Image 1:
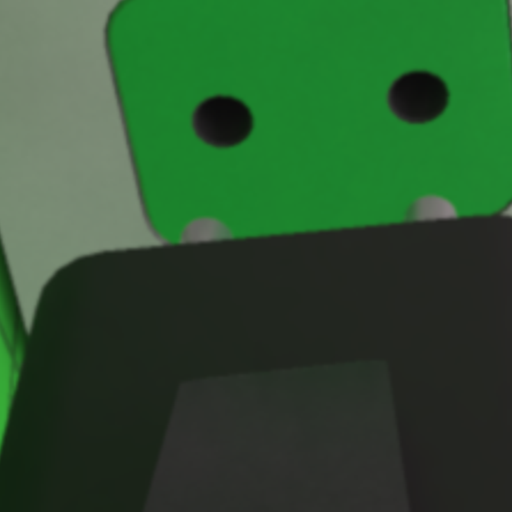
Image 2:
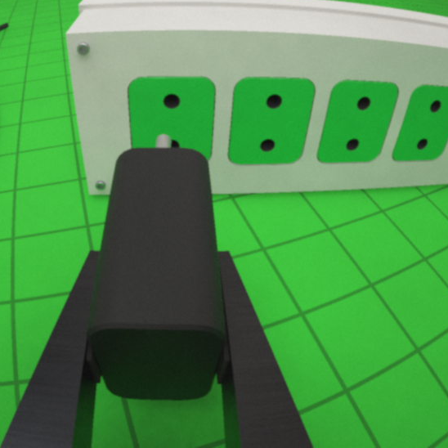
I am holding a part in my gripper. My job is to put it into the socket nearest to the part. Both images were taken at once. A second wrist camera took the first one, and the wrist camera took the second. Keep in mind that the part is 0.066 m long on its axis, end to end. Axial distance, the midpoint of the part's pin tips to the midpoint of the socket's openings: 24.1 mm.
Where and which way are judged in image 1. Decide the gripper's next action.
Move the part 0.0028 m away from the viewer. Then slide it straight in.
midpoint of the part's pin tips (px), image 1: (318, 225)
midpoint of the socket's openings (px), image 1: (320, 109)
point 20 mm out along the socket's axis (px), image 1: (322, 225)
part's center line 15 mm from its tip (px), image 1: (314, 331)
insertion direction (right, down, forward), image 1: [-0.02, -0.53, 0.85]
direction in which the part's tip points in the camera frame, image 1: [0.01, -0.52, 0.85]
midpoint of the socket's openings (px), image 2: (171, 124)
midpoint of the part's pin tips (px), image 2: (163, 164)
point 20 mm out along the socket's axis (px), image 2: (172, 156)
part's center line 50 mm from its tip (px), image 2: (159, 305)
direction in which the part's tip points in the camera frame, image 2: [0.02, -0.59, 0.81]
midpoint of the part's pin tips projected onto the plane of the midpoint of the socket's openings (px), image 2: (164, 124)
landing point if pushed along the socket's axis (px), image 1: (316, 84)
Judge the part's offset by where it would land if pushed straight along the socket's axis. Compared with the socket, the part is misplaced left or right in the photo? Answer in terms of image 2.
Left
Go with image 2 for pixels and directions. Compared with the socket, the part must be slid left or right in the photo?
Right
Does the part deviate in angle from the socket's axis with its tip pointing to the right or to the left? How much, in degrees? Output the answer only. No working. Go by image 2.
right, 1°
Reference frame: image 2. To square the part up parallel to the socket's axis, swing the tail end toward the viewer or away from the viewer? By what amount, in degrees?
toward, 2°
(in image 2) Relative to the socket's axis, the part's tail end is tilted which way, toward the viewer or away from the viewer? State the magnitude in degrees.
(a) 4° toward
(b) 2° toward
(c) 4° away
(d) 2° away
d
